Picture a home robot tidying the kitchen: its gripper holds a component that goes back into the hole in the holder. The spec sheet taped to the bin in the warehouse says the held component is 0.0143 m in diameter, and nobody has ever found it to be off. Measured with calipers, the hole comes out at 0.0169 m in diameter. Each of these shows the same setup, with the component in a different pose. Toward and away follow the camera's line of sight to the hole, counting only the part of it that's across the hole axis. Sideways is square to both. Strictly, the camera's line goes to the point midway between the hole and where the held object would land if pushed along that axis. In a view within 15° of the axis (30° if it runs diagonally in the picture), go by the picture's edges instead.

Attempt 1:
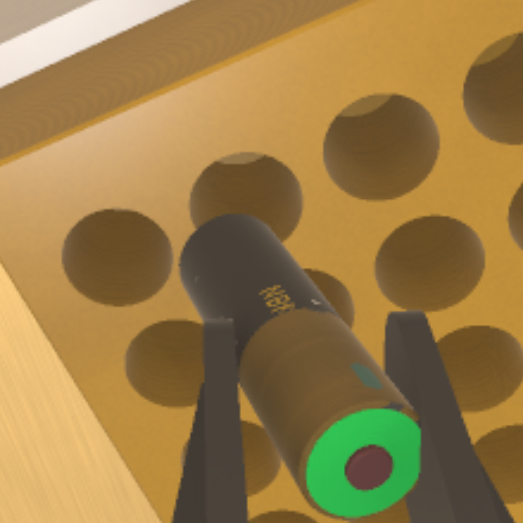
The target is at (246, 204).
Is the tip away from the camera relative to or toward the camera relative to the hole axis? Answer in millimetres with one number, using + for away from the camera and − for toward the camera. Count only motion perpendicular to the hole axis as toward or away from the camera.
0

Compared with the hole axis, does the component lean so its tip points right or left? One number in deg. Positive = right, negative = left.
-14.2

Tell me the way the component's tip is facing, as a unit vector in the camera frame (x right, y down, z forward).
[-0.25, -0.43, 0.87]

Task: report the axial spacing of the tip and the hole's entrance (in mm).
16 mm

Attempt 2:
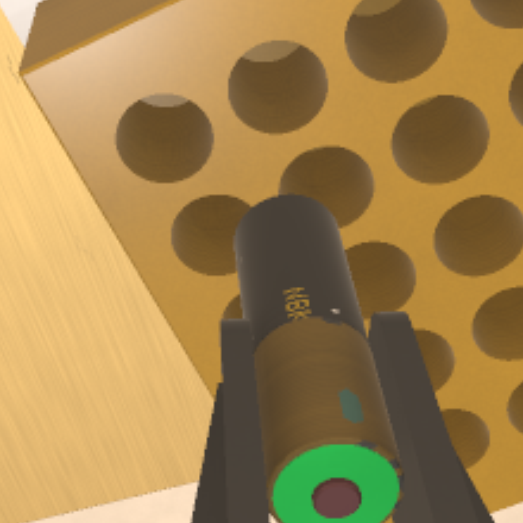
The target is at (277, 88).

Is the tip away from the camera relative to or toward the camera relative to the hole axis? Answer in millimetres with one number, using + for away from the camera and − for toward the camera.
1

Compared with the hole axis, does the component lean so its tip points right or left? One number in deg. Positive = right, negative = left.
-1.0

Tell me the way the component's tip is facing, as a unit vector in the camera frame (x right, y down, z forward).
[-0.04, -0.55, 0.83]

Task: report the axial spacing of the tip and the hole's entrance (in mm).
48 mm

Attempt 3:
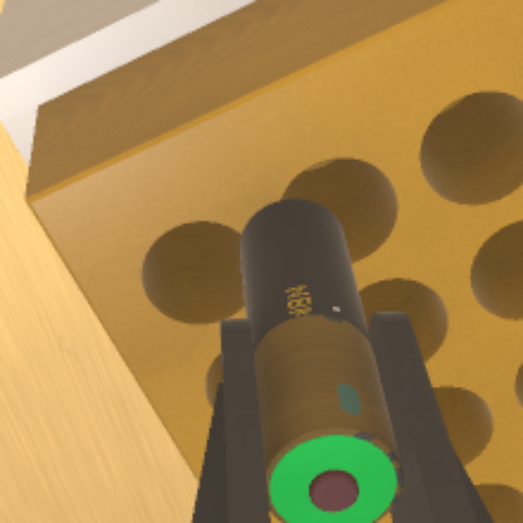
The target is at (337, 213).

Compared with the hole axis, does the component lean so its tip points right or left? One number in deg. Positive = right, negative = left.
2.8

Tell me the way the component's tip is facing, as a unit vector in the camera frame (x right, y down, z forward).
[-0.01, -0.52, 0.85]

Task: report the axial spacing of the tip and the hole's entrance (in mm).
6 mm

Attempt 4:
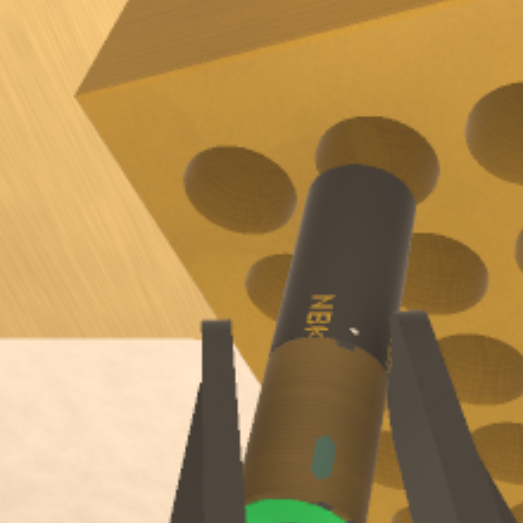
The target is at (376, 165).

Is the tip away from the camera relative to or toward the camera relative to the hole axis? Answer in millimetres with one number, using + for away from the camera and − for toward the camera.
0

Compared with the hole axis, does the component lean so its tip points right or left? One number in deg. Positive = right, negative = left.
-3.6

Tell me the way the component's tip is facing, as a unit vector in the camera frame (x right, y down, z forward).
[0.23, -0.75, 0.63]

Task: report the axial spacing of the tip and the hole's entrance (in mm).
7 mm

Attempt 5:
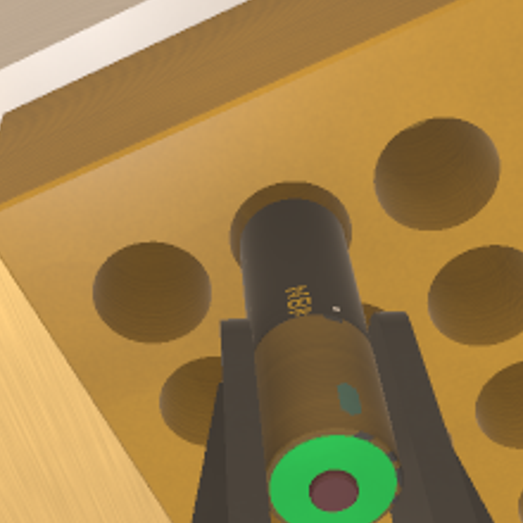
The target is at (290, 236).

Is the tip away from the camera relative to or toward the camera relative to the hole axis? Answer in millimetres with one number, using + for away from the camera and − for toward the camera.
0

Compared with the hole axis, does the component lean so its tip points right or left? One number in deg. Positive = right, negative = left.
0.0

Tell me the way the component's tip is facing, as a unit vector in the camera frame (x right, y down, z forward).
[-0.01, -0.52, 0.85]

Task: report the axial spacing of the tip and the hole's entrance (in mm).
2 mm

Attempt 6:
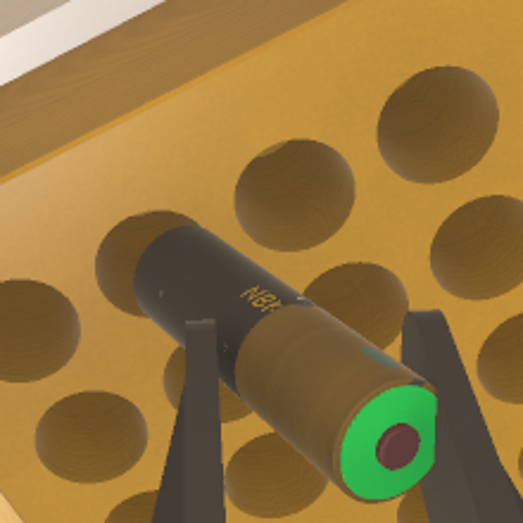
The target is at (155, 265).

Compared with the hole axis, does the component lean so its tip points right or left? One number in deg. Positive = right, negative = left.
-19.4

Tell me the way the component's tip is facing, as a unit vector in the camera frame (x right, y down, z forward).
[-0.44, -0.35, 0.82]

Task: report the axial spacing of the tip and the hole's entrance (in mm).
3 mm

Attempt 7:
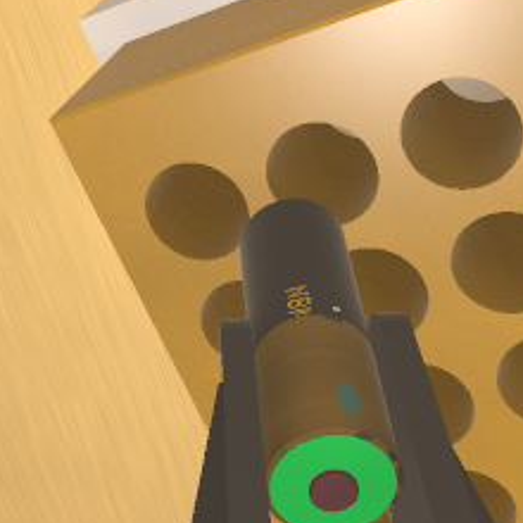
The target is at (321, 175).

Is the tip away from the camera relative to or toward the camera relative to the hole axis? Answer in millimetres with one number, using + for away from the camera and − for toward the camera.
2

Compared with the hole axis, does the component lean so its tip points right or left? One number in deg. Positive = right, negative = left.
-16.8

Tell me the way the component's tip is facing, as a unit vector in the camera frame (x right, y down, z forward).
[-0.01, -0.52, 0.85]

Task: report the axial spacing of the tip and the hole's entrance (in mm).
18 mm

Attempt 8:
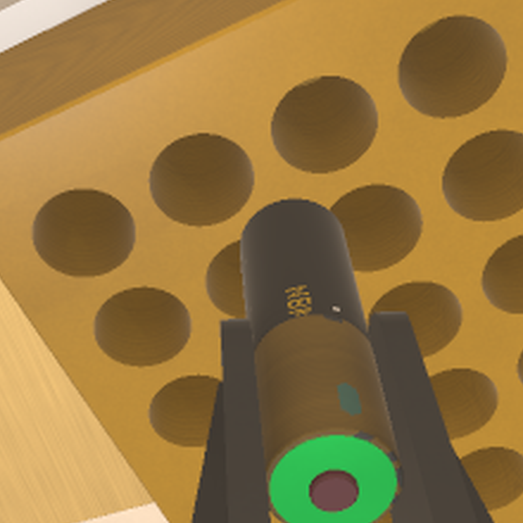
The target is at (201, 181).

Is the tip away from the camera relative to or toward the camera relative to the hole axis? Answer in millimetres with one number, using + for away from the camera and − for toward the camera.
-5

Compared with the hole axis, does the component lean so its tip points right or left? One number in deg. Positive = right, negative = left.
2.6

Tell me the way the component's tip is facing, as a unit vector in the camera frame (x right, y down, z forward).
[-0.01, -0.52, 0.85]

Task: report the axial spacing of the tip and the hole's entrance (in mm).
31 mm
